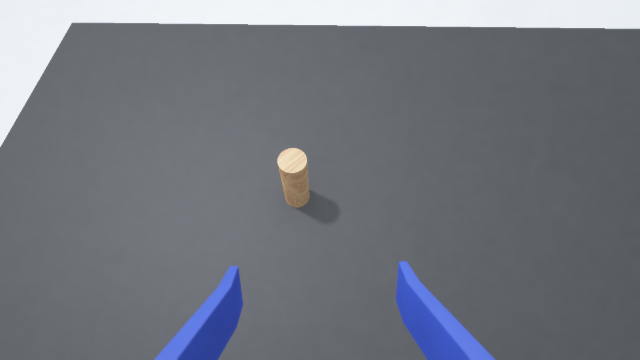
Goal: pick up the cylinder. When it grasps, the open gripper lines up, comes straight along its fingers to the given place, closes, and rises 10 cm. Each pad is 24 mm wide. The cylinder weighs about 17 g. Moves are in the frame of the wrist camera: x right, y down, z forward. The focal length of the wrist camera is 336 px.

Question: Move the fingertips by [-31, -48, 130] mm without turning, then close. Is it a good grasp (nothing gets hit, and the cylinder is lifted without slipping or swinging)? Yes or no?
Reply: Yes

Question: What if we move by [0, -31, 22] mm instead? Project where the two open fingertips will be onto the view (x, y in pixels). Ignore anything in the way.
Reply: [249, 218] and [388, 215]
